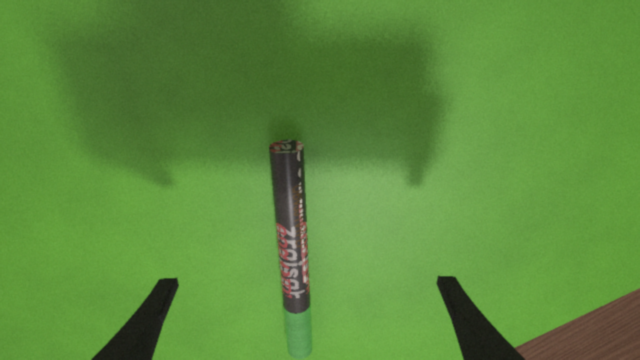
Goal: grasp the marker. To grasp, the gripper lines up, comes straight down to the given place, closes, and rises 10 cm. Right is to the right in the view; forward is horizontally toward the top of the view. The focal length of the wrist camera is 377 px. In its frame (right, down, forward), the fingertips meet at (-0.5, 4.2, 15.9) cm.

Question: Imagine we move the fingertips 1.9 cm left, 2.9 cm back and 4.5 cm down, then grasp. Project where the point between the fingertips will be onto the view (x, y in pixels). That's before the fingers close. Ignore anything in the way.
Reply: (276, 261)

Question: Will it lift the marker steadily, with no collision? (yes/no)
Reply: yes
